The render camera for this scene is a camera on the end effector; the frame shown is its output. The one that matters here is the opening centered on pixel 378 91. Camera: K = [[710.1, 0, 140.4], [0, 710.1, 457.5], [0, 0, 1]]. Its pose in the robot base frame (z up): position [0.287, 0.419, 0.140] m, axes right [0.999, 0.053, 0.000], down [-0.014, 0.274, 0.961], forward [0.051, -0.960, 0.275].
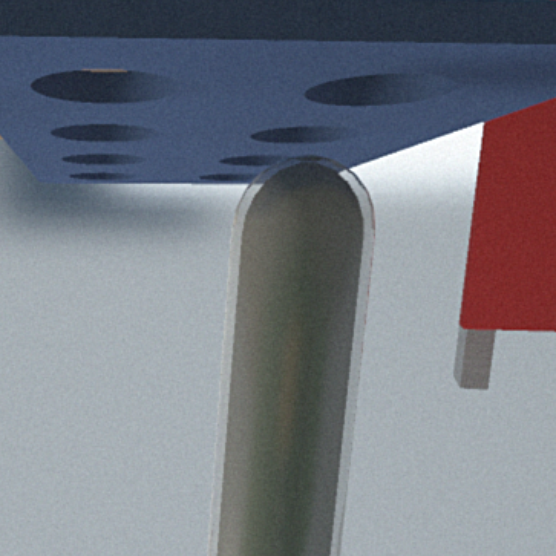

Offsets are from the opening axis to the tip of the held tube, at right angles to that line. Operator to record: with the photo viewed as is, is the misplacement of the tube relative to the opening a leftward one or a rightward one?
Leftward
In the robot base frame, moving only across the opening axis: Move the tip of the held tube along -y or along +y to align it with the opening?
-y
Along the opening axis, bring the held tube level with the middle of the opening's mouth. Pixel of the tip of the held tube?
[313, 74]
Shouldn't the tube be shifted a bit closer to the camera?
No
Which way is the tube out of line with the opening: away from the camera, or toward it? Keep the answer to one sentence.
It is out of line toward the camera.
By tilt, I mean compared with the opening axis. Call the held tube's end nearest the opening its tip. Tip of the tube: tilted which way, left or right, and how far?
1.5° to the right
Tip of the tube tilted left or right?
Right
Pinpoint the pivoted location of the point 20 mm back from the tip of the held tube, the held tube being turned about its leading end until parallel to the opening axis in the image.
[298, 325]
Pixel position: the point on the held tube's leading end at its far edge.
[309, 161]
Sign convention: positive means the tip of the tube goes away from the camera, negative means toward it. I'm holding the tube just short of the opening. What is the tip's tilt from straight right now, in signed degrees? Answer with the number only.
6.9
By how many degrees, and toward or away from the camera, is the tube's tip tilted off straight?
6.9 degrees, away from the camera.
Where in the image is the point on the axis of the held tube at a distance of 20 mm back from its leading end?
[293, 326]
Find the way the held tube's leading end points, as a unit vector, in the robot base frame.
[0.06, -0.11, -0.99]
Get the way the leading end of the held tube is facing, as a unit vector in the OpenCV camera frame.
[0.06, -0.98, -0.17]
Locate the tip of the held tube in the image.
[308, 158]
